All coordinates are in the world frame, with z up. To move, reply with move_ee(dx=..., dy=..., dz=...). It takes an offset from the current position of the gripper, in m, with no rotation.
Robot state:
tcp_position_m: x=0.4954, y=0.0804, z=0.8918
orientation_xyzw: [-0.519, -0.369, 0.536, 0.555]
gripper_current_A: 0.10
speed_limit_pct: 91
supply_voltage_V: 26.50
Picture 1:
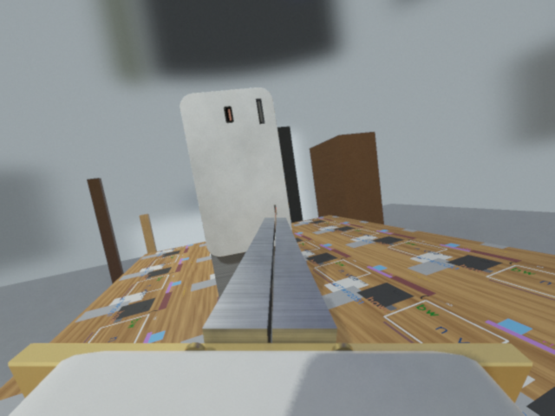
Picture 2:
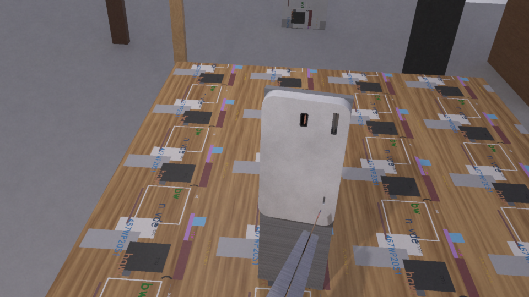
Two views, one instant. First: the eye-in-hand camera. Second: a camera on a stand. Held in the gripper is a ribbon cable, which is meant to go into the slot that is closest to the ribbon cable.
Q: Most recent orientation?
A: [-0.519, -0.369, 0.536, 0.555]

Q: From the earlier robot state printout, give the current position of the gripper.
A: x=0.4954, y=0.0804, z=0.8918
